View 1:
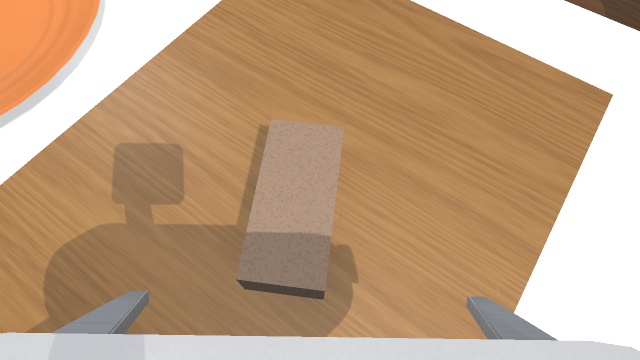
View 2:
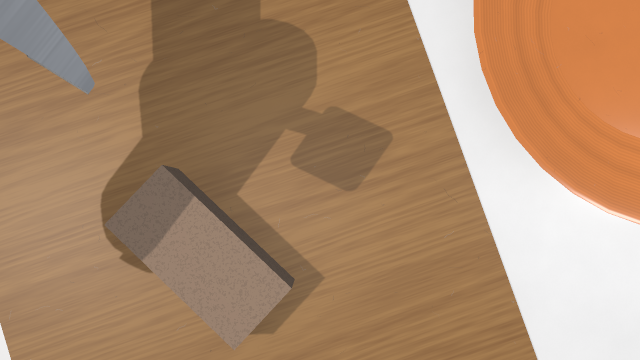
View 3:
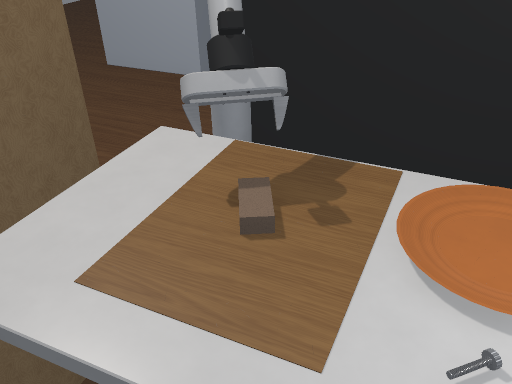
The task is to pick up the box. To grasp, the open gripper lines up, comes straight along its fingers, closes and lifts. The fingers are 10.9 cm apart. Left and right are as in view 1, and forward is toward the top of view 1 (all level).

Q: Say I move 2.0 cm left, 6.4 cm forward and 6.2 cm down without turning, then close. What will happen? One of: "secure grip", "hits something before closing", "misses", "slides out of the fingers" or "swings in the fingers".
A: misses

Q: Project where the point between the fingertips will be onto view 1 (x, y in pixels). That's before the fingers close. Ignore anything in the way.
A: (276, 197)

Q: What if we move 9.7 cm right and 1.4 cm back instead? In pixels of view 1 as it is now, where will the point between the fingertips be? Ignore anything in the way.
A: (602, 343)

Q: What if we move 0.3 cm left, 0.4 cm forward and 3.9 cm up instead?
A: (293, 256)

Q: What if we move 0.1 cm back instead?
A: (308, 301)

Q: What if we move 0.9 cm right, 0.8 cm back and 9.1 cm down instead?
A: (326, 340)

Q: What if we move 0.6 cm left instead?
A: (290, 298)

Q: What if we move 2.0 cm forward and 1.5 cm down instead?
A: (309, 253)

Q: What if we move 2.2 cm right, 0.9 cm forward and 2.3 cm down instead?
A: (362, 285)

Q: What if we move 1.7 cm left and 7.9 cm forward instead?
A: (270, 110)
